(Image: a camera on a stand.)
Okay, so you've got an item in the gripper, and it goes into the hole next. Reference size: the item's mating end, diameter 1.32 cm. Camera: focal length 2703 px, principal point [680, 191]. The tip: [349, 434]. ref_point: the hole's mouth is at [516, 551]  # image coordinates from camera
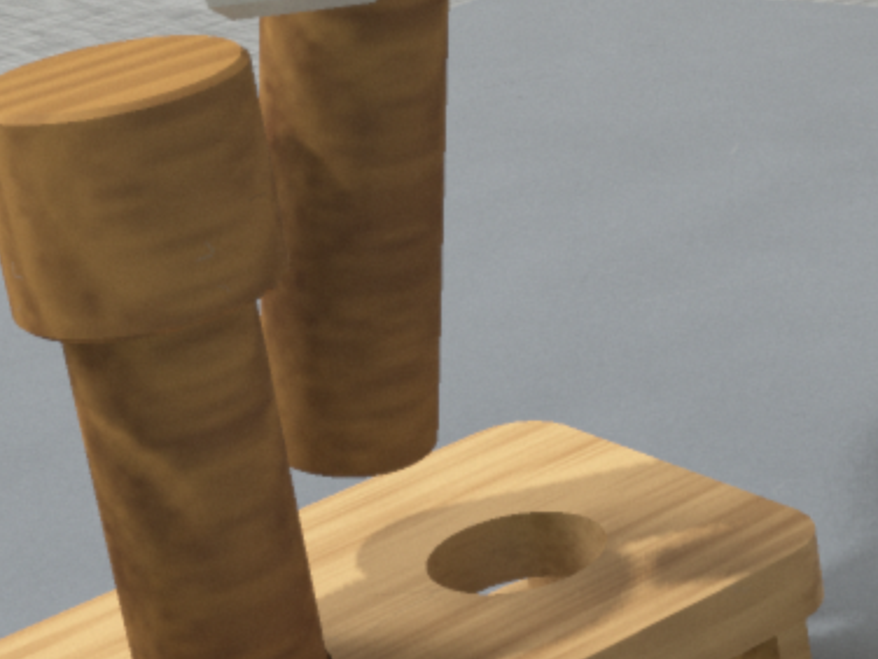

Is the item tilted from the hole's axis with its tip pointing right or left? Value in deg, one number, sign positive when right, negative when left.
-10
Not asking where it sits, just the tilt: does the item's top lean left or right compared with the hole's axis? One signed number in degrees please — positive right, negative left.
10
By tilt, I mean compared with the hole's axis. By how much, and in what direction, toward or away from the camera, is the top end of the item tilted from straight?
7° toward the camera
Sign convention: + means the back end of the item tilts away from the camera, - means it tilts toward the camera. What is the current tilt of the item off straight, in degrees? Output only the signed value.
-7
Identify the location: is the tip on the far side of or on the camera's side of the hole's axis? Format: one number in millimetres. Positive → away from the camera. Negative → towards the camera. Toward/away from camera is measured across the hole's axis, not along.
2.4
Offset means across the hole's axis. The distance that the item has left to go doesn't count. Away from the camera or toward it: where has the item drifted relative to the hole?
Away from it
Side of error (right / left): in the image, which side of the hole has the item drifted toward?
Left
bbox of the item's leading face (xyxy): [261, 392, 438, 478]
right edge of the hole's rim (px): [606, 534]
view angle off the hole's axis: 65 degrees
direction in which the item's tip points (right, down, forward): [-0.06, 0.92, 0.40]
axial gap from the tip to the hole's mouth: 10.9 mm
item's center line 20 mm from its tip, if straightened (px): [301, 181]
